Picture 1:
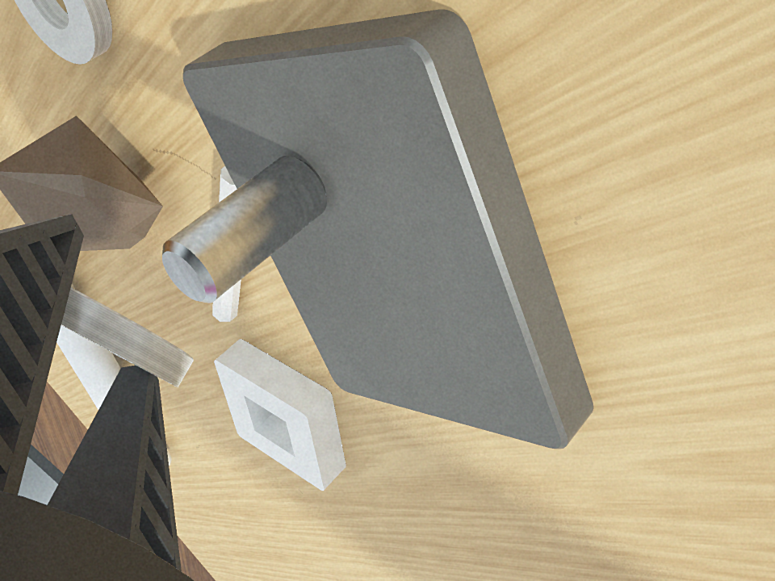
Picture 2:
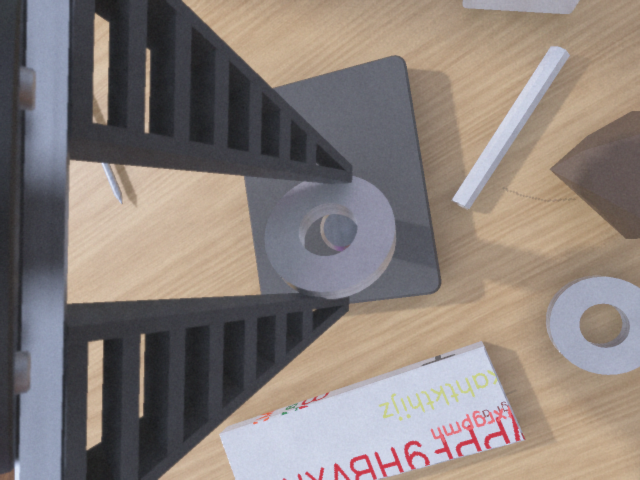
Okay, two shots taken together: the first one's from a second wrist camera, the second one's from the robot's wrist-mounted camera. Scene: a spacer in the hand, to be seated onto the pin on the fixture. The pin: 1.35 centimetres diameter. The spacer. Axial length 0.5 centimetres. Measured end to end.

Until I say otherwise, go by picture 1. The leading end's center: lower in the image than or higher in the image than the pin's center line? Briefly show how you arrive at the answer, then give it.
Leading end at (108, 312), pin at (183, 276)
Gap along the axis ≈ 14.8 mm
Pushed straight on, it lands at (174, 261)
Its miss has a component of 17.4 px toward the top of the picture
Scale that way ≈ 5.79 px/mm
Offset = 17.4 / 5.79 = 3.0 mm
Answer: higher

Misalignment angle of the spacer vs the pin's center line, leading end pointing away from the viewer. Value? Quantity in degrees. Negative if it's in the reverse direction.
-16

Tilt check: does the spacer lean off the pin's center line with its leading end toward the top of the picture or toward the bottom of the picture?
up

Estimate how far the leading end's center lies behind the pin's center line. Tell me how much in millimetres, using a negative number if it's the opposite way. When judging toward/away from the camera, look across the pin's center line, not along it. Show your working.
Picture 1: leading end at (108, 312), pin at (183, 276)
Picture 2: leading end at (332, 238), pin at (341, 228)
Let g be the gap along the axis, d the offset away from picture 1's camera, and s the offset downward in picture 1
s ≈ -3.0 mm
In picture 1 it looks 13.2 mm out along the axis: 0.92 g + 0.39 d = 13.2
In picture 2 it looks 2.0 mm out along the axis: 0.21 g - 0.75 d + 0.63 s = 2.0
Solving: g = 14.8 mm, d = -1.0 mm
Answer: -1.0
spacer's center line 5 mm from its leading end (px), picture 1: (92, 338)
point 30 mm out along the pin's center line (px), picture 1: (43, 385)
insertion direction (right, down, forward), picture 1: [0.62, -0.58, 0.53]
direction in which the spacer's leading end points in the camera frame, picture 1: [0.46, -0.86, 0.21]
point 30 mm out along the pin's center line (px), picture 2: (312, 224)
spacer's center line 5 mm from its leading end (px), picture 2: (328, 229)
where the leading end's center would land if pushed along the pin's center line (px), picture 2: (343, 238)
